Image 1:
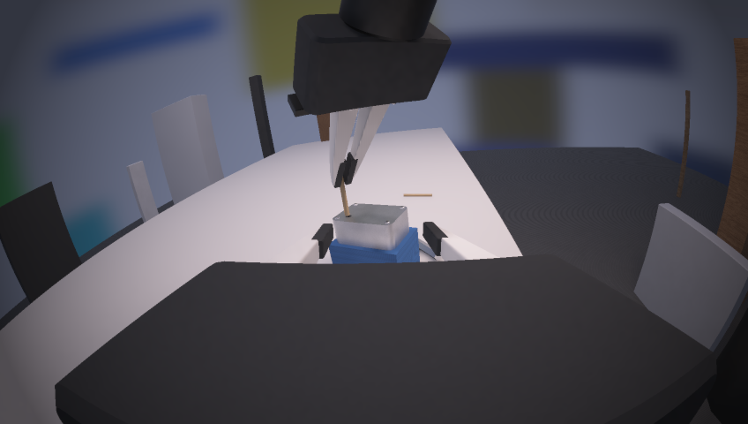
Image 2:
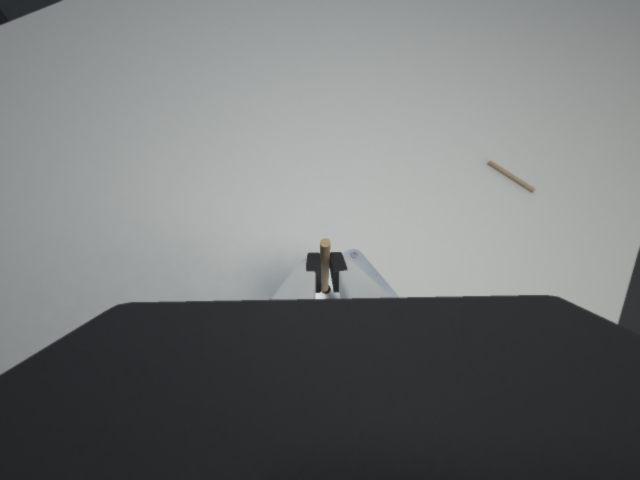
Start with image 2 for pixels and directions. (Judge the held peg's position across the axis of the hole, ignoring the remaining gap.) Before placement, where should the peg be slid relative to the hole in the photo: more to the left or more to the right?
It should be slid more to the right.
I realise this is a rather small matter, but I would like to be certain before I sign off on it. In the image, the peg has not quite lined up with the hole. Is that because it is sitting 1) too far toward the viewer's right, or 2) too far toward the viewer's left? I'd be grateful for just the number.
2
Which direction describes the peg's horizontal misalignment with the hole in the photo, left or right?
Left
